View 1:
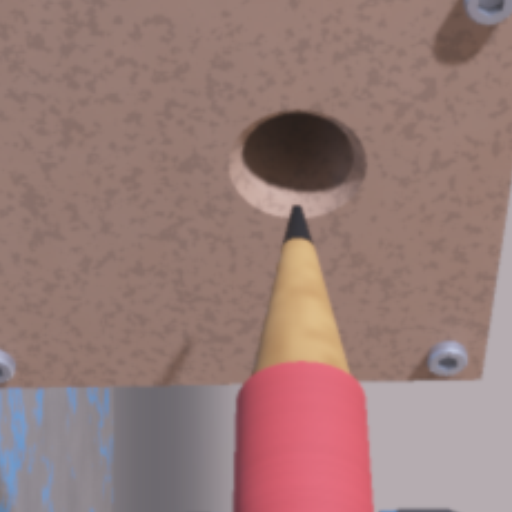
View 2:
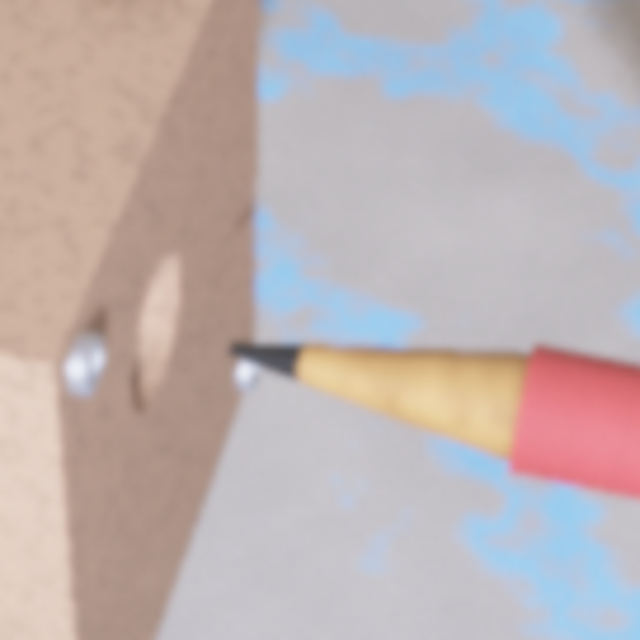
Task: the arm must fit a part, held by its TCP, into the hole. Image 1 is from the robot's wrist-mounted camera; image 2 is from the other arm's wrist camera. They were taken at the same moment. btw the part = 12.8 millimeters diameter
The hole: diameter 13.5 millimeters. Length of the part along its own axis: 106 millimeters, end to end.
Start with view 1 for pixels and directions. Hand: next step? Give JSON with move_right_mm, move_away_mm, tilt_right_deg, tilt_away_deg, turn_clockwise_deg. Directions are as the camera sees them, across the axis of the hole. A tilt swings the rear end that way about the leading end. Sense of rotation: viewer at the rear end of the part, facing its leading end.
{"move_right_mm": 0.2, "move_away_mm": -0.1, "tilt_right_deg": 0, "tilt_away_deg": 0, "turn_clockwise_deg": 0}
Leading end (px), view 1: (296, 208)
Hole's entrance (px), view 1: (297, 166)
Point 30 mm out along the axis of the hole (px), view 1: (301, 351)
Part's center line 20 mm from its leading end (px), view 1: (299, 335)
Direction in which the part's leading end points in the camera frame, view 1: [-0.04, -0.72, 0.69]
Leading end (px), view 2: (230, 348)
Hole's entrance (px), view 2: (156, 332)
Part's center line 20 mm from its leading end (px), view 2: (428, 388)
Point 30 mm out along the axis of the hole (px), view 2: (453, 393)
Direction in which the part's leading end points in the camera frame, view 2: [-0.97, -0.19, 0.14]
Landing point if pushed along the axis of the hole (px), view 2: (156, 333)
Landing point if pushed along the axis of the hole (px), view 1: (296, 167)
